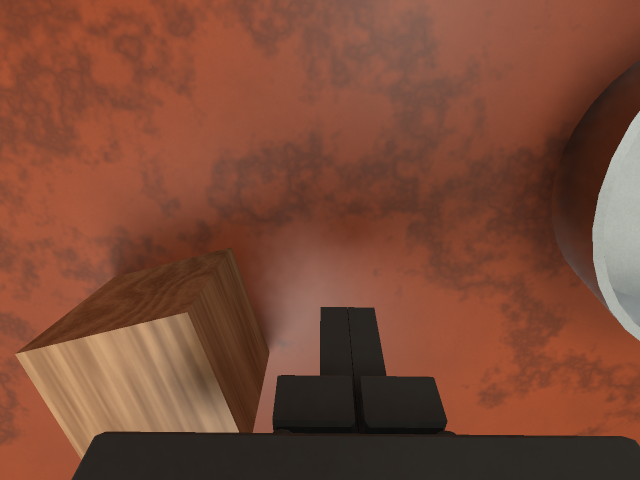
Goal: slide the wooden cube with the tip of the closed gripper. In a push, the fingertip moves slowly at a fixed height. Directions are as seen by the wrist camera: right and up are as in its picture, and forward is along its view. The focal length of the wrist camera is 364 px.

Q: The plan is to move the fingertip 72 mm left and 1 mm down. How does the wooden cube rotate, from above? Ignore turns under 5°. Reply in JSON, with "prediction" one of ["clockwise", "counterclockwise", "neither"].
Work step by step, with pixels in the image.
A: The push goes from [346, 317] to [136, 320].
In the image, it goes mostly left.
The center of mass is at [171, 353]. Projected to the push's height, it's at [164, 363].
The push's line passes above the center of mass.
Pushing left, above the center of mass, turns it counterclockwise.
Answer: {"prediction": "counterclockwise"}

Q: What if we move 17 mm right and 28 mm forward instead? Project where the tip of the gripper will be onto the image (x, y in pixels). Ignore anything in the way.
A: [382, 303]

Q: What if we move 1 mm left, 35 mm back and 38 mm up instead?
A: [354, 193]

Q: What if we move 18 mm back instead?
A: [350, 330]

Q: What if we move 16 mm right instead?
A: [392, 317]
